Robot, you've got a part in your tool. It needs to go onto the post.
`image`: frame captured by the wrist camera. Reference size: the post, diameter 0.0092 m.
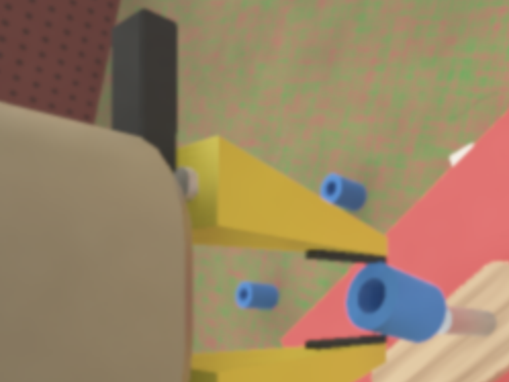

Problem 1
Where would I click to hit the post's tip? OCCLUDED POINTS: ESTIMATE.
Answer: (439, 319)
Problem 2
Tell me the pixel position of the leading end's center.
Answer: (421, 312)
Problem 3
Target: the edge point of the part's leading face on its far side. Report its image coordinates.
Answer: (398, 310)
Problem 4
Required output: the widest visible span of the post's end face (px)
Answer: 29 px
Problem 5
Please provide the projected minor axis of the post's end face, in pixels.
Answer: 24 px
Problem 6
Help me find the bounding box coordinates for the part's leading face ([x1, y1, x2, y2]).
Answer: [397, 282, 446, 343]
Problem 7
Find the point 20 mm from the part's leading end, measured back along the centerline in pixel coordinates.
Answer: (375, 296)
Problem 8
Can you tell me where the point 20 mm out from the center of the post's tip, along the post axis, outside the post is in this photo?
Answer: (397, 315)
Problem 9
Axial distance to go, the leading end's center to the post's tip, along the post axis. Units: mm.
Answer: 11 mm
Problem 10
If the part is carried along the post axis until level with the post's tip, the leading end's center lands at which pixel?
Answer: (444, 314)
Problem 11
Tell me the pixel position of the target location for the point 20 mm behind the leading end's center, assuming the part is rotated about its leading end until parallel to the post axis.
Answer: (373, 308)
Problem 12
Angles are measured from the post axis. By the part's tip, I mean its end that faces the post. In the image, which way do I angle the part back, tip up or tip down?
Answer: Tip up
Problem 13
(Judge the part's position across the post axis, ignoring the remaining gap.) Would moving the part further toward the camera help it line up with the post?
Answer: No
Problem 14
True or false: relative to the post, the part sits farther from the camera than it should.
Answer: False
